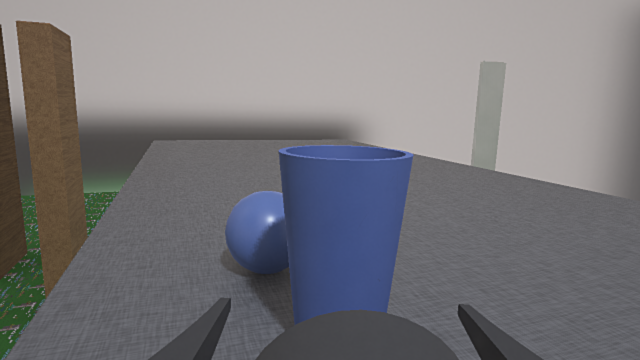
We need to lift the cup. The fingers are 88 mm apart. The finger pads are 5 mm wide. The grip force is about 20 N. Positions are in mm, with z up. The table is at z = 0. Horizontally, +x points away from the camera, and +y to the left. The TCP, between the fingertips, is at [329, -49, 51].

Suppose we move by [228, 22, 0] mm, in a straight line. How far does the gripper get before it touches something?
About 81 mm

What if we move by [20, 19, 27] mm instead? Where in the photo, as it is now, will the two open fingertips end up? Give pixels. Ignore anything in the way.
[194, 219] and [402, 225]

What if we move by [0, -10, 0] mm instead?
[257, 303] and [484, 309]
